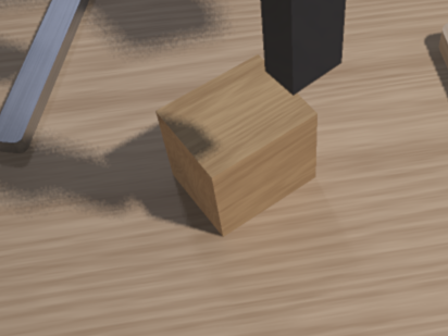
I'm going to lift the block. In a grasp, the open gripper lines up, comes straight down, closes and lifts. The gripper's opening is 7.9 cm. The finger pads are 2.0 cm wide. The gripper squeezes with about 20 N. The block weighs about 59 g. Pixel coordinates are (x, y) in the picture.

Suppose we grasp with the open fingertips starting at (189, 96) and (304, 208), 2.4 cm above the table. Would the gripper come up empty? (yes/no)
no
